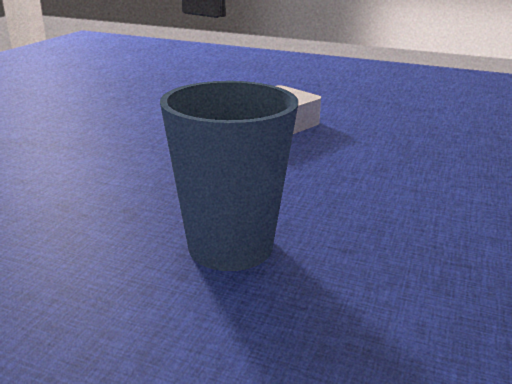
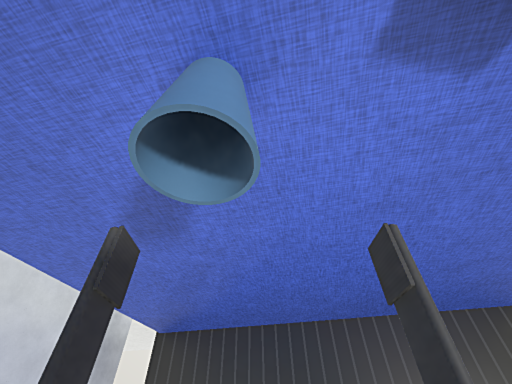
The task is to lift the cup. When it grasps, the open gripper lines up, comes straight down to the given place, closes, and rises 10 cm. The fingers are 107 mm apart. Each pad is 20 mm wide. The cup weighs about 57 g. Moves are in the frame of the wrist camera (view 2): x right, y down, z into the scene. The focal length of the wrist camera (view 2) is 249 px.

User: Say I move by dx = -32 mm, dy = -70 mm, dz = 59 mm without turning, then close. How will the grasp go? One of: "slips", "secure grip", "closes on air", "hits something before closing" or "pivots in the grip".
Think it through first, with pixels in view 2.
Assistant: Open fingertips: (128, 119) and (285, 118)
Their height above the table: 42 mm
Way in: clear.
The fingers overlap it by 47 mm from their tips.
Width at the pads: 66 mm
Once gripped, the pads press on it head-on.
Weight: about 57 g
Center of mass: (206, 119), 1 mm horizontally from the middle of where it's gripped
The pads can hold that.
Answer: secure grip

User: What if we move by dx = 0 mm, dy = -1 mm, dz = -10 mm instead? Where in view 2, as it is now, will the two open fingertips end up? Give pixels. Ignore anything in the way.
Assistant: (120, 240) and (386, 237)

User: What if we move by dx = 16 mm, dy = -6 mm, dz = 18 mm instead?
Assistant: (181, 220) and (388, 218)

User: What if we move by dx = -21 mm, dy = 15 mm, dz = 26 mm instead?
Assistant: (117, 257) and (313, 254)

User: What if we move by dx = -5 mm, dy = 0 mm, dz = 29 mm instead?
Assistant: (149, 229) and (340, 227)

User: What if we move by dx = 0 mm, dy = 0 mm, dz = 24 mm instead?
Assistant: (155, 230) and (353, 228)

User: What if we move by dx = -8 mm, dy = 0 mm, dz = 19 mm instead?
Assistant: (135, 231) and (340, 229)

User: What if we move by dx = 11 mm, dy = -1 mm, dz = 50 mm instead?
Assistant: (189, 221) and (355, 220)

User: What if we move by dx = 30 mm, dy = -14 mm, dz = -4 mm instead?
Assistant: (199, 206) and (450, 204)
